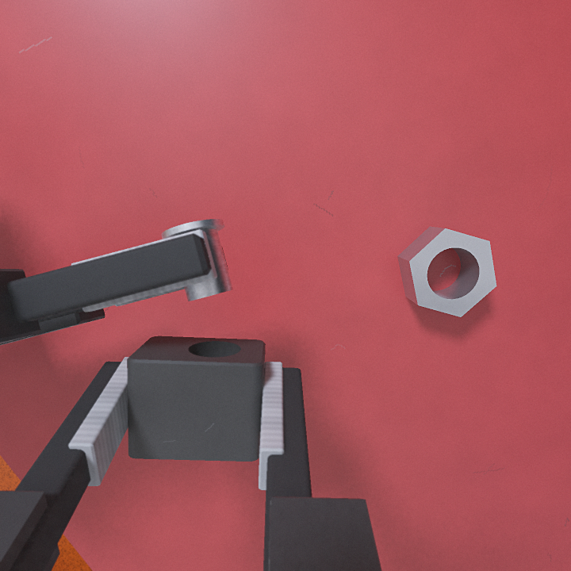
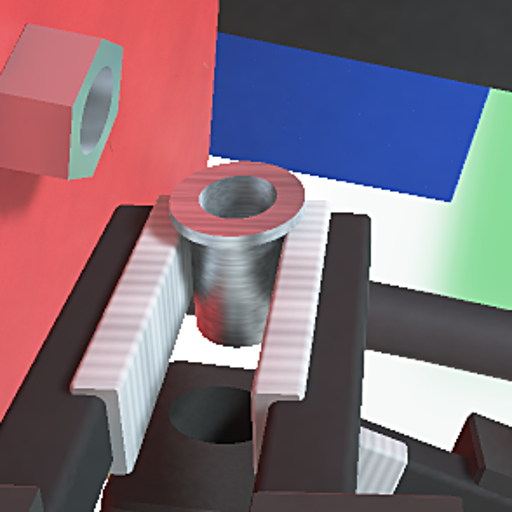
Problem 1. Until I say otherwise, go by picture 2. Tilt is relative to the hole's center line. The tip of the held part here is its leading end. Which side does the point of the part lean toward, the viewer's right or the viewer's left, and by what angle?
The viewer's right, 9°
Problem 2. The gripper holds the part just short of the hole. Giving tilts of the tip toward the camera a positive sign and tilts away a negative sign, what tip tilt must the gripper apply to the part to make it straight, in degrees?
+17°
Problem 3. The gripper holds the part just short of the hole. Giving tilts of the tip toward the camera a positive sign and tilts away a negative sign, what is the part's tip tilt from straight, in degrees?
-17°
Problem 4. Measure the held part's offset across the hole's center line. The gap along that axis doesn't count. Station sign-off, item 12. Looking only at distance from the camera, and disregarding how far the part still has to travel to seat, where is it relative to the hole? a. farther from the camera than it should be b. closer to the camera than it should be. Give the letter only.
b
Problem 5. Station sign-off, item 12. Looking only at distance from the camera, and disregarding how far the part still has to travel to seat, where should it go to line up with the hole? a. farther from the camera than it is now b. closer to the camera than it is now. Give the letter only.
a
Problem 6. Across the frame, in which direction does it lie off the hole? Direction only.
right
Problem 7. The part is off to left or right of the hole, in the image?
Right
